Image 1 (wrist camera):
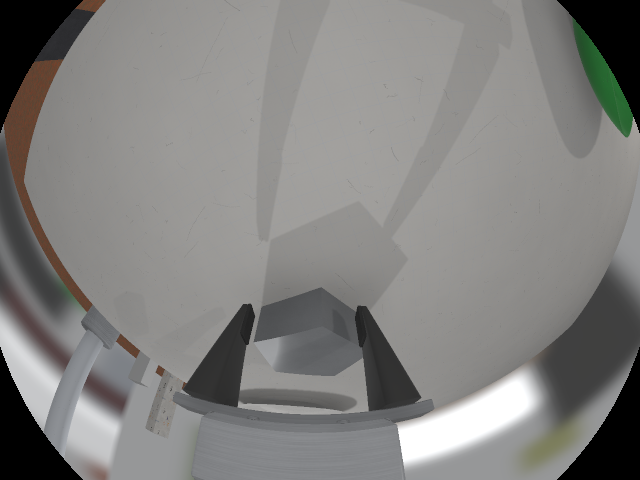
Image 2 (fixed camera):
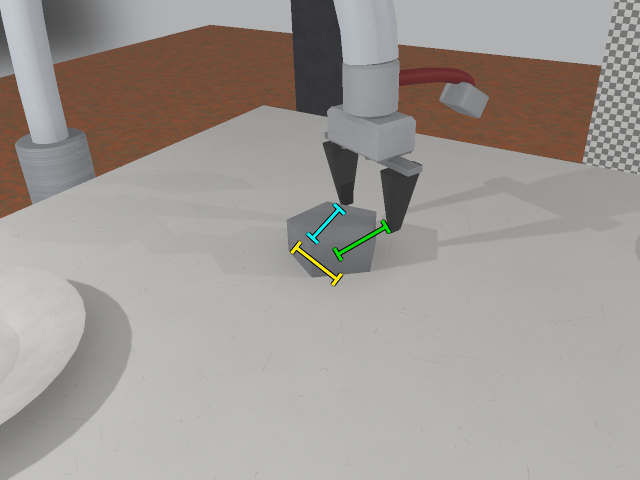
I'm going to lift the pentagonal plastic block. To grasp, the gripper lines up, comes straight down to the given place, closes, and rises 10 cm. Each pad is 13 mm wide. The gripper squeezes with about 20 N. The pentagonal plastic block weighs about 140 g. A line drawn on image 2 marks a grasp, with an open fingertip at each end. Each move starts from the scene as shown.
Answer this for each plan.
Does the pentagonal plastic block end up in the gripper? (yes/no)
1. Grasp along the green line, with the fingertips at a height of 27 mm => no
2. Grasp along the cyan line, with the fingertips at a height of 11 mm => no
